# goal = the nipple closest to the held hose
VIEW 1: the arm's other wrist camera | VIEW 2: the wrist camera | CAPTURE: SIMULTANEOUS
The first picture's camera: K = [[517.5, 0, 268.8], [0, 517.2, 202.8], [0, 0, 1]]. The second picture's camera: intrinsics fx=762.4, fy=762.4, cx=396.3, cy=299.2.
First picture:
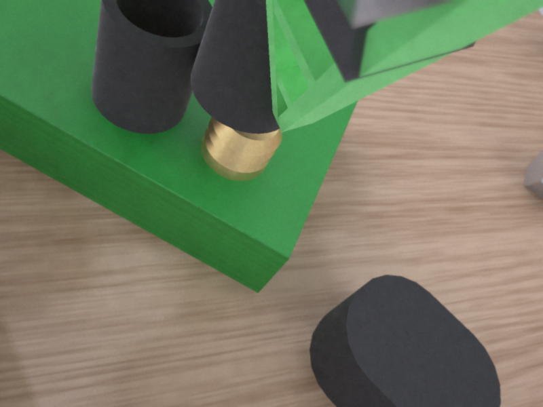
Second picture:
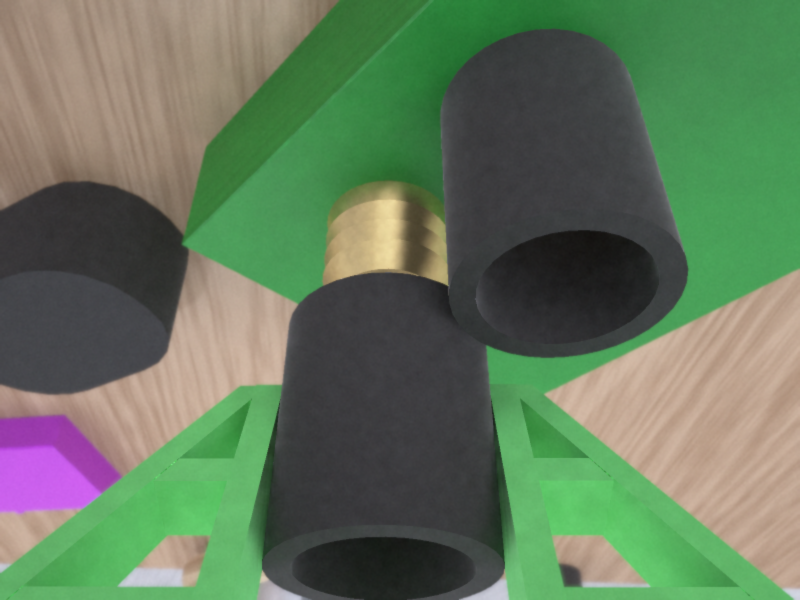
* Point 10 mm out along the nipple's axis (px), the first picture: [269, 83]
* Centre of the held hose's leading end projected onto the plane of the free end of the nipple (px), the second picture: [387, 277]
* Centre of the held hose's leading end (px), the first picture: [243, 91]
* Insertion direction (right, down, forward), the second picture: [0.01, -0.78, 0.62]
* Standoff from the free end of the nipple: 8 mm
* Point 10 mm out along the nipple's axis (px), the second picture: [386, 374]
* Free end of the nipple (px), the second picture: [387, 302]
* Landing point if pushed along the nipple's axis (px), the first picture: [231, 117]
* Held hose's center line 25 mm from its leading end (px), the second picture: [383, 571]
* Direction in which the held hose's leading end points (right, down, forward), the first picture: [-0.35, 0.50, 0.79]
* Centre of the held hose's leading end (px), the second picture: [386, 333]
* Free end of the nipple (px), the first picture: [252, 116]

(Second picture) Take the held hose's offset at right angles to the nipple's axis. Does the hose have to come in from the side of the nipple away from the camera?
No

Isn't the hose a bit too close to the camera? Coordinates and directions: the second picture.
Yes
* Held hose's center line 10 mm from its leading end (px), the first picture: [261, 52]
